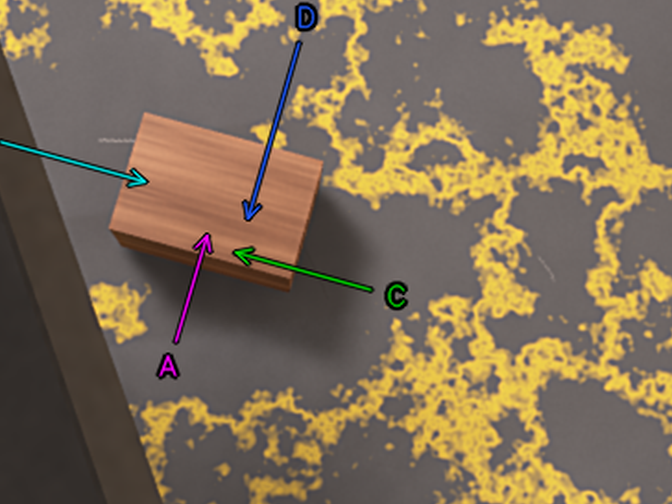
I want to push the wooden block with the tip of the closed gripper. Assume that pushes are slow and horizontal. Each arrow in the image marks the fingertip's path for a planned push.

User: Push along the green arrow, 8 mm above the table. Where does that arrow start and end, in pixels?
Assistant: From [370, 289] to [236, 252]

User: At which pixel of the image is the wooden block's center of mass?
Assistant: [218, 205]

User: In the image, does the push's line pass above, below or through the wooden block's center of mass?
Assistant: Below it

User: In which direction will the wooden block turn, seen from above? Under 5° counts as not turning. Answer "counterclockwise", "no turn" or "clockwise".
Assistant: clockwise
